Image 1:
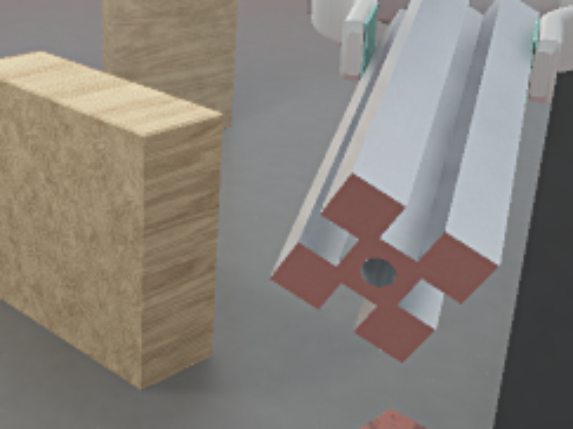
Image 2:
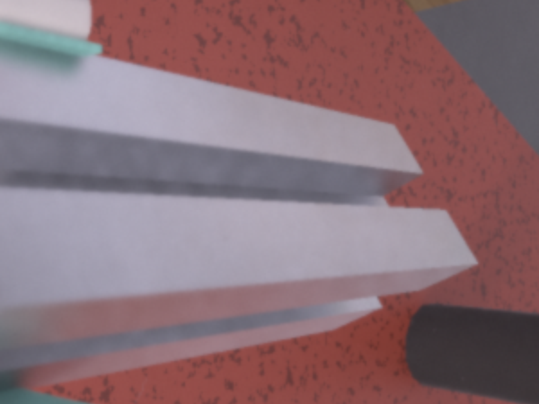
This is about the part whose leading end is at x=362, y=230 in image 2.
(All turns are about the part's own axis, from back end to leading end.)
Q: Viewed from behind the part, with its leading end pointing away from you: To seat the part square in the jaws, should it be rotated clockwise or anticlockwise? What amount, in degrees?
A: Clockwise, 29°

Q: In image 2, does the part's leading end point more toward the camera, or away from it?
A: Away
